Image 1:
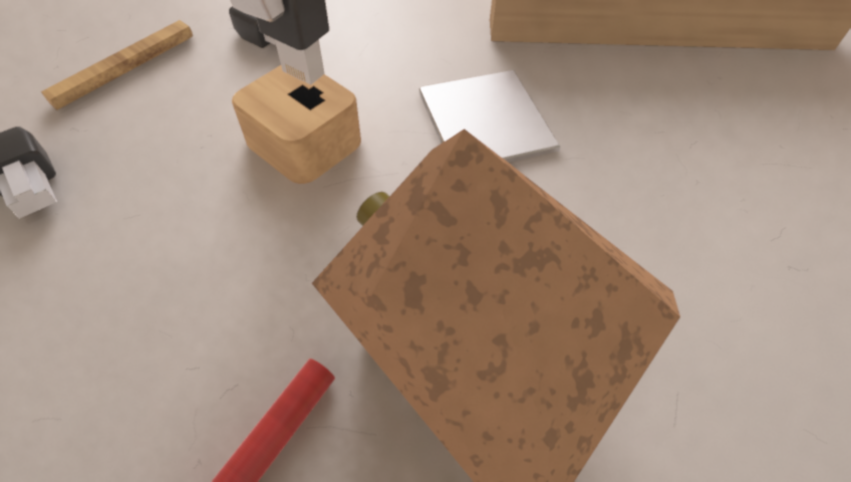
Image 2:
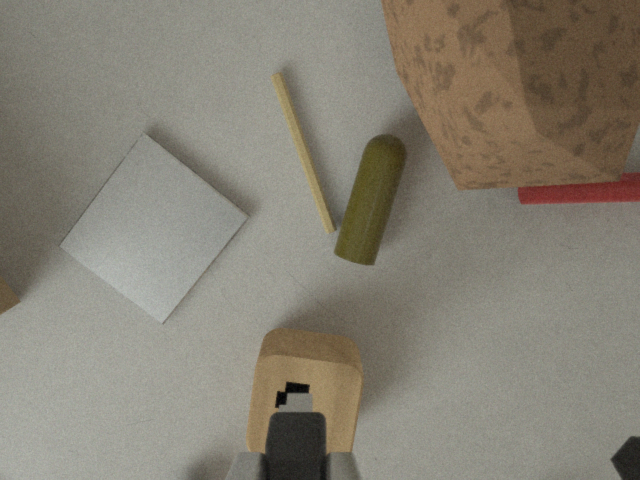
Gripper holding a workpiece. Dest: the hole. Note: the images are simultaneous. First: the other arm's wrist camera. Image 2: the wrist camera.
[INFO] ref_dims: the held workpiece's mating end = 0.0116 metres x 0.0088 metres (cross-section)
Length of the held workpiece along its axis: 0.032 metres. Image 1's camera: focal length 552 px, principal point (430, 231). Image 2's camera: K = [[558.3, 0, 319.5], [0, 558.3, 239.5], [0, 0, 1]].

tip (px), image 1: (303, 73)
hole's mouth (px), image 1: (306, 97)
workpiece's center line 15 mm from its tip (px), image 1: (295, 31)
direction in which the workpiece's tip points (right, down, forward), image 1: [-0.02, 0.58, 0.81]
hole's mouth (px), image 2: (295, 401)
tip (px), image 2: (300, 413)
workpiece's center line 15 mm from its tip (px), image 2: (298, 444)
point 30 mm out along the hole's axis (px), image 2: (289, 462)
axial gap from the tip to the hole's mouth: 12.8 mm
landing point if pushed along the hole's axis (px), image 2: (301, 391)
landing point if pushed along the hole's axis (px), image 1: (310, 104)
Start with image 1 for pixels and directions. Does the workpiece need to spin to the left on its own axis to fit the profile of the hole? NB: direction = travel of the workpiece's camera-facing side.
yes
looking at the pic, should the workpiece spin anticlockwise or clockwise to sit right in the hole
clockwise
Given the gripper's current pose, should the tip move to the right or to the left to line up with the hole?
left
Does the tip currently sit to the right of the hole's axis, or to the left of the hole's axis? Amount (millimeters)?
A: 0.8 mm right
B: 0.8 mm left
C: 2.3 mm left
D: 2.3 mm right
A
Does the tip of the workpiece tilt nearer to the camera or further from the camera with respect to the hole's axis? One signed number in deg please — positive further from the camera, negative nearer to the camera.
0
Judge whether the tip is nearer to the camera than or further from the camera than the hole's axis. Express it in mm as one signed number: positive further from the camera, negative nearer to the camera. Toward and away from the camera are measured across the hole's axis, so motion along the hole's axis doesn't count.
-3.8
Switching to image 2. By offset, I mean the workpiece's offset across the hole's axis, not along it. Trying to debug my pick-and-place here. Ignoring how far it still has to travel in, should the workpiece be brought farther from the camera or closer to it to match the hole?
Farther
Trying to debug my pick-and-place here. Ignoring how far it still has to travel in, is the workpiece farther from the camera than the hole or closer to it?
Closer
